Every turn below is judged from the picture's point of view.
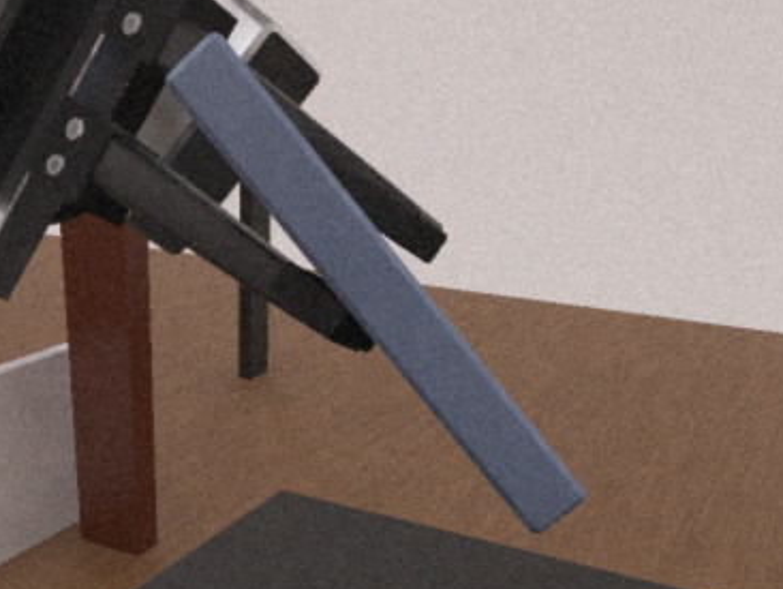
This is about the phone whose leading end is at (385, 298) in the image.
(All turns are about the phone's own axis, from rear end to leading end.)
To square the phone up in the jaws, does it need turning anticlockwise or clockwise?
Anticlockwise
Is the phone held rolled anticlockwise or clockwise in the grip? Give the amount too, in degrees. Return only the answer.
Clockwise, 16°
